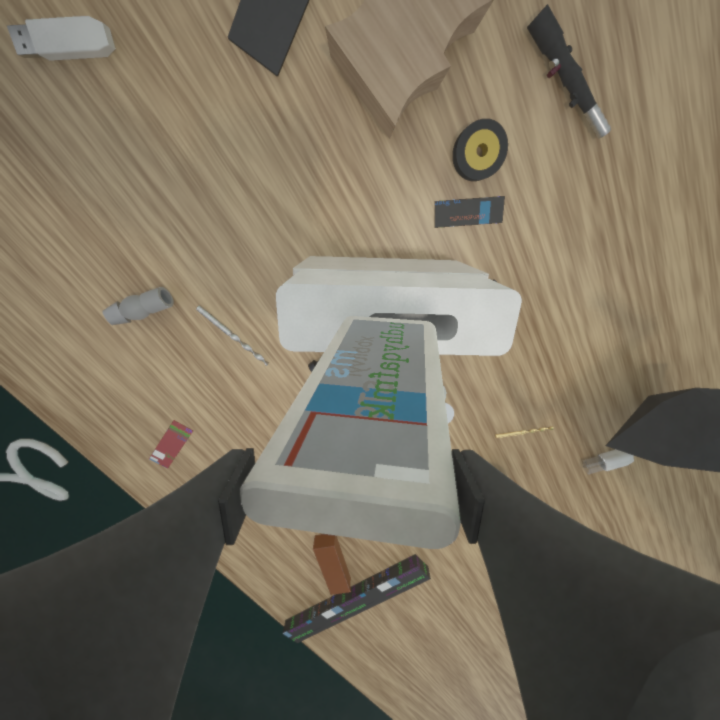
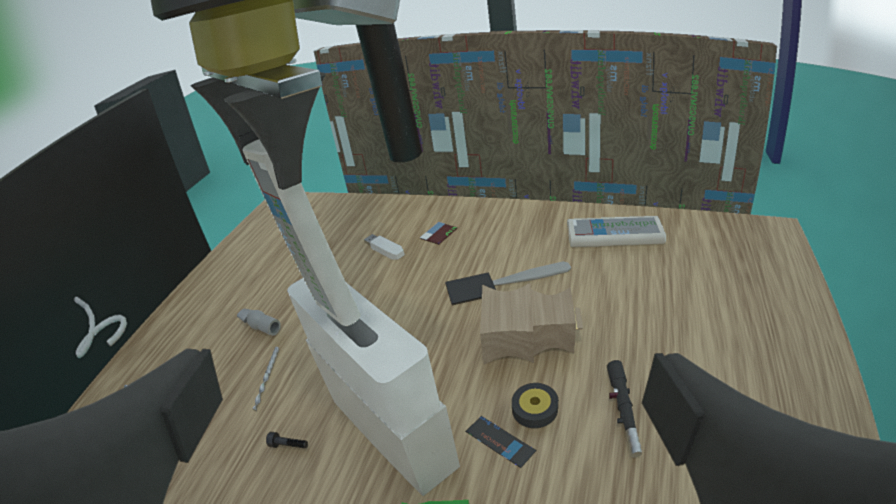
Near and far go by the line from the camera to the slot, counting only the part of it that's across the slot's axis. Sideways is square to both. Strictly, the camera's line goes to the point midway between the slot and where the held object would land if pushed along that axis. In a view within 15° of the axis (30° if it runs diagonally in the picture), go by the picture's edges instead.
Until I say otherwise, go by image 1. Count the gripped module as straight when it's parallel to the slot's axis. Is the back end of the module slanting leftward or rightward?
It slants leftward.

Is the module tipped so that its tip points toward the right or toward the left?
Its tip points toward the right.

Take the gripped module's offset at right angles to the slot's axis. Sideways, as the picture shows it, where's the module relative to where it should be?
Too far left

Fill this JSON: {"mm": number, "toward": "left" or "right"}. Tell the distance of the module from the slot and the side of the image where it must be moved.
{"mm": 9.8, "toward": "right"}
